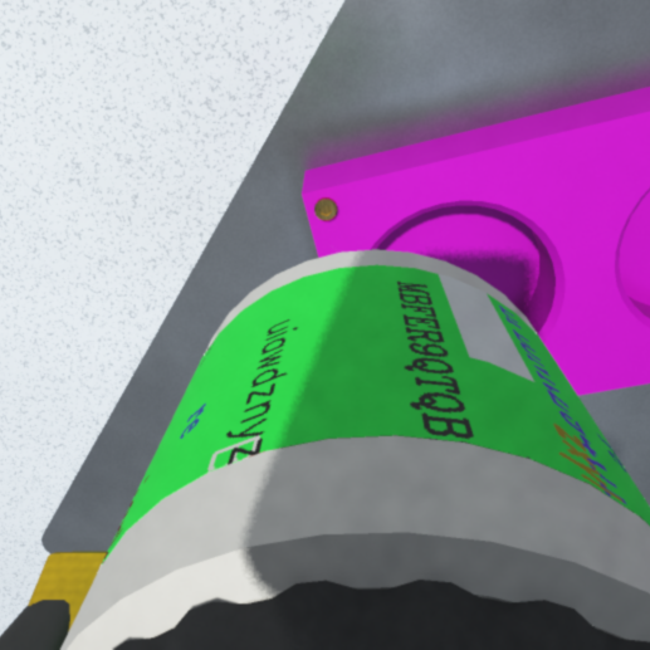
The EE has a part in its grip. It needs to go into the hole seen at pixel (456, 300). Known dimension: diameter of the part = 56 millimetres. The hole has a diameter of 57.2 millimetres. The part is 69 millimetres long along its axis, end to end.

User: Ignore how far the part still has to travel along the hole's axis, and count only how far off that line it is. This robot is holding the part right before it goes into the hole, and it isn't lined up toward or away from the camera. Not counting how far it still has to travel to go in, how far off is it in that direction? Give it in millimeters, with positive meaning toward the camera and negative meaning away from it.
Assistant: +29.5 mm
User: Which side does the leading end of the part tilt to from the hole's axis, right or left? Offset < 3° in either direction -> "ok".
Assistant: ok
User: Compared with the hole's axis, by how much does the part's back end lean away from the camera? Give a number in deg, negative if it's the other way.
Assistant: -5.0
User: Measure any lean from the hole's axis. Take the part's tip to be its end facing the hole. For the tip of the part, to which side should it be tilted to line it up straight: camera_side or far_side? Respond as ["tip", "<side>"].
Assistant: ["tip", "camera_side"]
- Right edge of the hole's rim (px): (557, 275)
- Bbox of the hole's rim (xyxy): [359, 208, 557, 380]
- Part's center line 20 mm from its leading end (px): (375, 500)
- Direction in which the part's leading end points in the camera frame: [0.08, -0.37, 0.93]
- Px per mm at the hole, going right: 3.5
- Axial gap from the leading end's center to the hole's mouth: 79.9 mm
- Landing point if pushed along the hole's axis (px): (354, 231)
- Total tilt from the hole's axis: 5.0°
